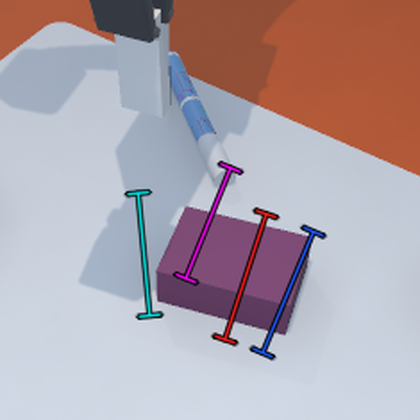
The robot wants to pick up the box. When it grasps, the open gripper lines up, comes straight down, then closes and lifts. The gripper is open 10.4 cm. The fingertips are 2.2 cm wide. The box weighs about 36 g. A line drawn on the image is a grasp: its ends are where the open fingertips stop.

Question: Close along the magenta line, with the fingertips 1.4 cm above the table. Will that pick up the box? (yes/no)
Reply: no
